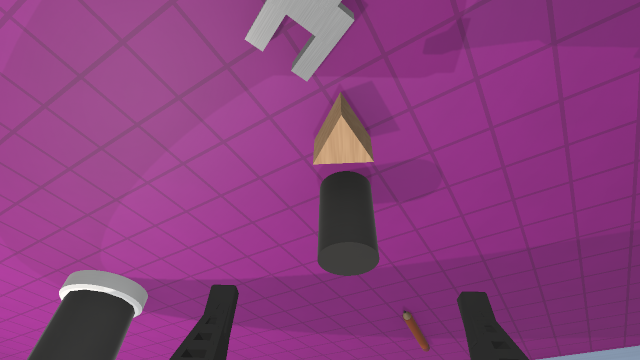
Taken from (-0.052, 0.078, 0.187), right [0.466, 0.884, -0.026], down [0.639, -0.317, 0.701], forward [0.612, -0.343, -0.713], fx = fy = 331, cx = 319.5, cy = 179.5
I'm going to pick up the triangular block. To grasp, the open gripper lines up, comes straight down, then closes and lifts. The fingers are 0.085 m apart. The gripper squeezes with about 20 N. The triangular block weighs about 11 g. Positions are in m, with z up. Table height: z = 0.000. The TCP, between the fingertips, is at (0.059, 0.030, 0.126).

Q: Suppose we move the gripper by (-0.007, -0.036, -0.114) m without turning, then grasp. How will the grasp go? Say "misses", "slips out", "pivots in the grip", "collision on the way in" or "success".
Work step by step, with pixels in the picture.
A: Open fingertips: (223, 133) and (352, 135)
Their height above the table: 0.012 m
Way in: a finger hits the triangular block at (362, 145).
Answer: collision on the way in

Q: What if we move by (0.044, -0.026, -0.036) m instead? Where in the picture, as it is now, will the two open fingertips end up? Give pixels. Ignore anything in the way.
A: (261, 272) and (410, 276)

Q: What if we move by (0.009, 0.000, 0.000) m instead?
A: (251, 299) and (463, 304)

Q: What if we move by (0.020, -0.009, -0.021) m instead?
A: (256, 269) and (434, 274)

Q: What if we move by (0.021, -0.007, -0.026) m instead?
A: (262, 261) and (437, 265)
